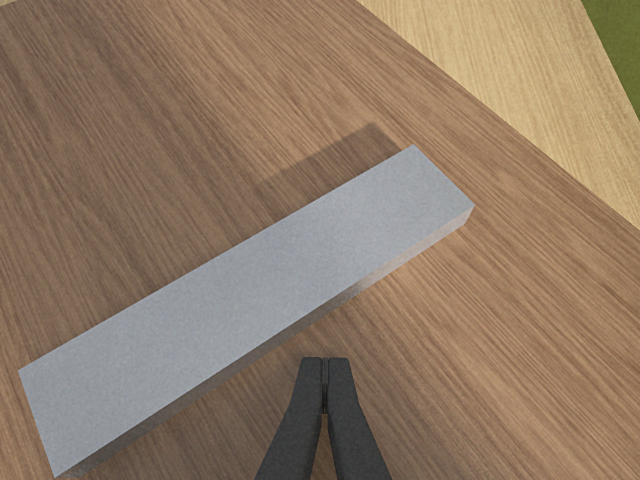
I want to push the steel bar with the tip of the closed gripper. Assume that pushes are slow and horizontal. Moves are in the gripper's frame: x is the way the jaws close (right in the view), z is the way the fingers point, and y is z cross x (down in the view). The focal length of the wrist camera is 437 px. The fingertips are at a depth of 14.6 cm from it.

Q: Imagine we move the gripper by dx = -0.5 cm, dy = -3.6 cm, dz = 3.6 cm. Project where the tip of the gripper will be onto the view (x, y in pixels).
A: (313, 238)

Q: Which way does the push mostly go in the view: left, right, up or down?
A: up

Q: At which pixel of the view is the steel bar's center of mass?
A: (269, 287)

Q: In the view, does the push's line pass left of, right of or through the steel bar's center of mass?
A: Right of it

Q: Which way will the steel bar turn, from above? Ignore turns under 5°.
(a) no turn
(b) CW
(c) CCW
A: c

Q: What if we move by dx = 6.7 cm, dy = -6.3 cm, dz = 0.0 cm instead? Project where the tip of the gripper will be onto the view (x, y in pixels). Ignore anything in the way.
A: (558, 185)

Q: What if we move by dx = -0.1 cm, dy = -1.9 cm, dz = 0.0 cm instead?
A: (321, 319)
